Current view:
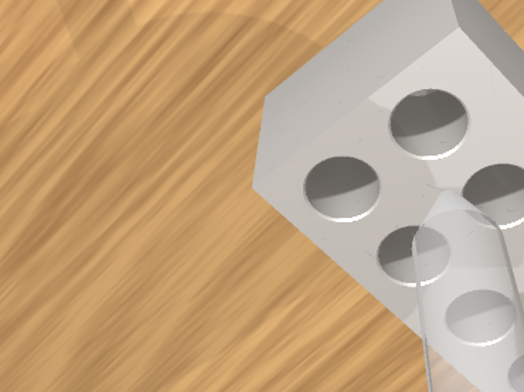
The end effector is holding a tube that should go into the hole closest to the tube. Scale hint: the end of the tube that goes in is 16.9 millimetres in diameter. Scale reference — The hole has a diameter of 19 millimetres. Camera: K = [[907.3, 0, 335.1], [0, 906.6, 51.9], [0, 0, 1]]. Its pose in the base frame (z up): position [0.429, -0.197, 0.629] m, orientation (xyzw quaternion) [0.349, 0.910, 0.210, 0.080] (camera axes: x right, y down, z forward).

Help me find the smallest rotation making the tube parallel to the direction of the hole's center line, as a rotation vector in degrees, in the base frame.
[0, 0, 0]

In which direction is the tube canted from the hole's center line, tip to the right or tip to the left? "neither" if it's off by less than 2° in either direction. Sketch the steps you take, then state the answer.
Tip at (448, 198)
30 mm back along its center line: (468, 303)
If it were straight, that would be at (468, 303)
The difference has a component of 0.0 px to the left
At about 6.01 px/mm, that's 0.0 / 6.01 = 0.0 mm
Its rear end leans asin(0.0 / 30) = 0° that way
Answer: neither

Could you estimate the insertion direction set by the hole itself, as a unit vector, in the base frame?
[0.00, 0.00, -1.00]

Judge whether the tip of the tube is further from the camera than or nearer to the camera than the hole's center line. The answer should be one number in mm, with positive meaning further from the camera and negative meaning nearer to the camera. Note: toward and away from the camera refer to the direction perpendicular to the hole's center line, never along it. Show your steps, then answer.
Tip at (448, 198), hole at (429, 125)
Gap along the axis ≈ 43.1 mm
Pushed straight in, it lands at (428, 94)
Its miss has a component of 30.7 px nearer to the camera
Scale that way ≈ 3.59 px/mm
Offset = 30.7 / 3.59 = 8.6 mm
Answer: -8.6

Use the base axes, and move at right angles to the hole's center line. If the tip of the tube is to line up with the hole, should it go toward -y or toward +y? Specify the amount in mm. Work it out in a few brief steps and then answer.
Move to the right ≈ -1.2 mm, along [-0.86, 0.50, 0.00]
Move further from the camera ≈ 8.6 mm, along [0.50, 0.86, 0.00]
y: -1.2 × 0.5 + 8.6 × 0.86 = 6.8 mm
Answer: +y, 6.8 mm

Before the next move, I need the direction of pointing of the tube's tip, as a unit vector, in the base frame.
[0.00, 0.00, -1.00]
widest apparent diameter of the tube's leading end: 21 px
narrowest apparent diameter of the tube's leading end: 18 px
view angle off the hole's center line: 31°
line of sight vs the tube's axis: 36°
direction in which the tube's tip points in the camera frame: [0.00, -0.44, 0.90]
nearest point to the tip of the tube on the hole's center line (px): (449, 234)
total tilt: 0°
